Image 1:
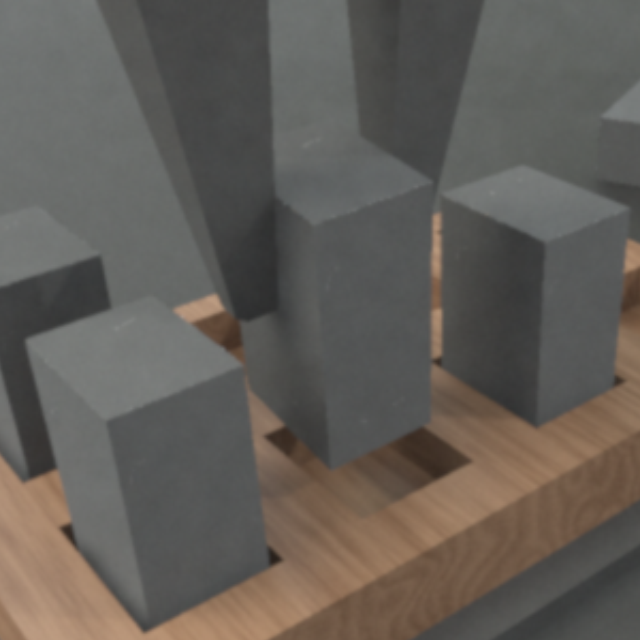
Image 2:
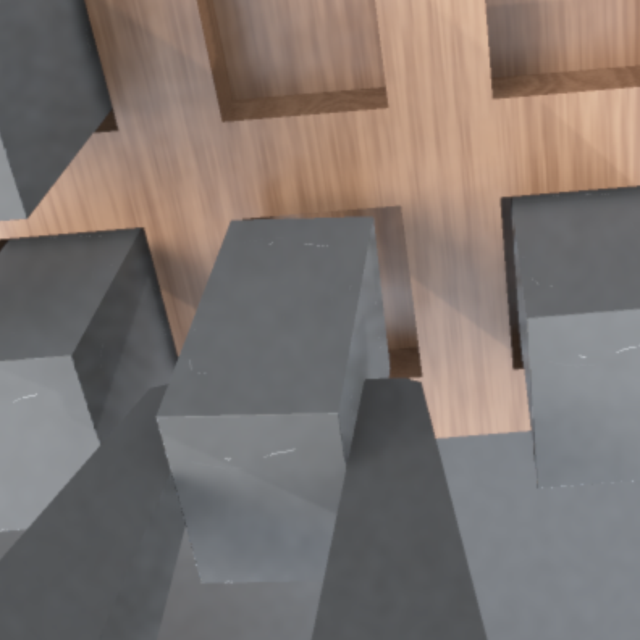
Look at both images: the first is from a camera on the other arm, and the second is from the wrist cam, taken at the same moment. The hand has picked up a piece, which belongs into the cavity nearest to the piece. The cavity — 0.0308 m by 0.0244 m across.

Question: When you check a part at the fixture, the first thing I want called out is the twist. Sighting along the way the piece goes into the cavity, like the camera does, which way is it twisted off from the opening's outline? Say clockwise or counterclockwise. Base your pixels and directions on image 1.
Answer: clockwise

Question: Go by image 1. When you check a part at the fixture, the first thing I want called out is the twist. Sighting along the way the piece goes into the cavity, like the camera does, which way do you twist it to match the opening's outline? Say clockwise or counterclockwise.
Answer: counterclockwise

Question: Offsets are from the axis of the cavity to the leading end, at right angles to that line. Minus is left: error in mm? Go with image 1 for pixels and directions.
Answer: -4.5 mm

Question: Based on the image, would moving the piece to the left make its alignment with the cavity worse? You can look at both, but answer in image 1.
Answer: Yes

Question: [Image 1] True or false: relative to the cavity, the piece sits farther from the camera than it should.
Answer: True

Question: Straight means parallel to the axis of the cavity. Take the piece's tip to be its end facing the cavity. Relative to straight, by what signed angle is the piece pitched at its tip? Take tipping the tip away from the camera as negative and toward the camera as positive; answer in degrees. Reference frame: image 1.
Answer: -6°
